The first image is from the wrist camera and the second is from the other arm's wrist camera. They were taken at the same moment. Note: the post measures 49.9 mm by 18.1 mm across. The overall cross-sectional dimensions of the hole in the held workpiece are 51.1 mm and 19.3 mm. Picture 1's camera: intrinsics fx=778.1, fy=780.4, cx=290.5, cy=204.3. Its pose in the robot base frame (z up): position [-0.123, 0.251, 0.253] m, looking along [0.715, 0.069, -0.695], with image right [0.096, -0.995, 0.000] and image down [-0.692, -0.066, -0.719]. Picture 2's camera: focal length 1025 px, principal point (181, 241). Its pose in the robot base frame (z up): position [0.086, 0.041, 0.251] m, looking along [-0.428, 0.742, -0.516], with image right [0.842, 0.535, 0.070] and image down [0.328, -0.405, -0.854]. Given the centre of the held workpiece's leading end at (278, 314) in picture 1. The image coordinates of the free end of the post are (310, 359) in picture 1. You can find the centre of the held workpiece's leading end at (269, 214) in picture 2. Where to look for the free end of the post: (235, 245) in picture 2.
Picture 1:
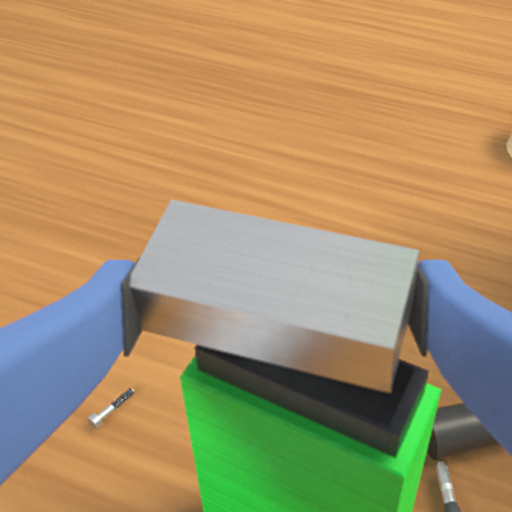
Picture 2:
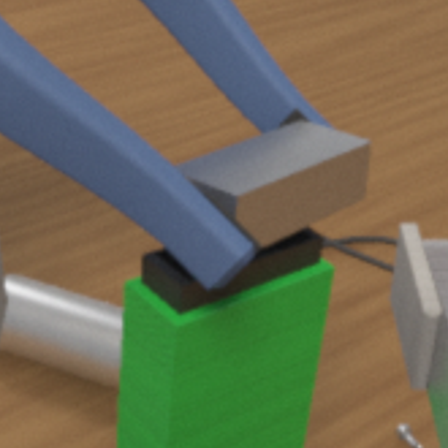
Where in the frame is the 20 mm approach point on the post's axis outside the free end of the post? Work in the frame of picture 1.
(311, 302)
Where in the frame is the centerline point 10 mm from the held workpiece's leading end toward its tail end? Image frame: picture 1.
(275, 288)
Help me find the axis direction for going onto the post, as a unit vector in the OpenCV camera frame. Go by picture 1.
[0.00, 0.72, 0.70]
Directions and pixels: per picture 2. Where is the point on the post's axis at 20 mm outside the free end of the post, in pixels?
(243, 180)
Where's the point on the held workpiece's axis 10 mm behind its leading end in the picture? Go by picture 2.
(271, 180)
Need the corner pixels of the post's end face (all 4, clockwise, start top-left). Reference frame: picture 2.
(142, 254), (282, 209), (324, 236), (182, 286)
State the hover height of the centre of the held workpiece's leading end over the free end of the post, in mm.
8.2
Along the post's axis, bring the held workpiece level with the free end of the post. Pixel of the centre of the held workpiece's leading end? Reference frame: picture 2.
(265, 240)
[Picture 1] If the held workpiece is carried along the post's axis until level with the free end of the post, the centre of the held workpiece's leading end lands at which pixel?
(279, 337)
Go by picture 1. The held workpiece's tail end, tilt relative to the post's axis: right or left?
left
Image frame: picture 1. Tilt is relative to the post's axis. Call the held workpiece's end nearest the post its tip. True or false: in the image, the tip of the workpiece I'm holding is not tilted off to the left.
True
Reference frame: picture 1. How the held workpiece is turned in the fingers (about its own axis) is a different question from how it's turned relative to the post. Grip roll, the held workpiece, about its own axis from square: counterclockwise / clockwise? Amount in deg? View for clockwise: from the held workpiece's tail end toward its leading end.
17° clockwise
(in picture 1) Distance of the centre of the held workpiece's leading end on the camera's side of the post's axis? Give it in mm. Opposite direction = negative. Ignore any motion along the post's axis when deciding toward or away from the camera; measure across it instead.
-6.0
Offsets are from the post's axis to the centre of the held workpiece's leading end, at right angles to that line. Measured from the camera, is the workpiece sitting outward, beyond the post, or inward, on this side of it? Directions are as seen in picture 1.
Outward
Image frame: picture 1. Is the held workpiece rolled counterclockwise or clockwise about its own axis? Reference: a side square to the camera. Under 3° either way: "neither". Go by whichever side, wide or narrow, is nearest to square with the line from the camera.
clockwise
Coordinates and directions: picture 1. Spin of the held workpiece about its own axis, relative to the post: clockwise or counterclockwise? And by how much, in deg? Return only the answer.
9° counterclockwise
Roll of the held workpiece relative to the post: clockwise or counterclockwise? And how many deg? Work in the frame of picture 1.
9° counterclockwise
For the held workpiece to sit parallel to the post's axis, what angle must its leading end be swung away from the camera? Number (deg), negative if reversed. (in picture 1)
-5
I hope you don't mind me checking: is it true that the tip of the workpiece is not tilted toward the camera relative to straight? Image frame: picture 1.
Yes
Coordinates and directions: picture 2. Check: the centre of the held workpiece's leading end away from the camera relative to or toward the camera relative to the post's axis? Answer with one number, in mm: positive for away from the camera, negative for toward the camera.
+4.5
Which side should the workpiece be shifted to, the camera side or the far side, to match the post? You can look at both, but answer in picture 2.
The camera side, 4.5 mm.
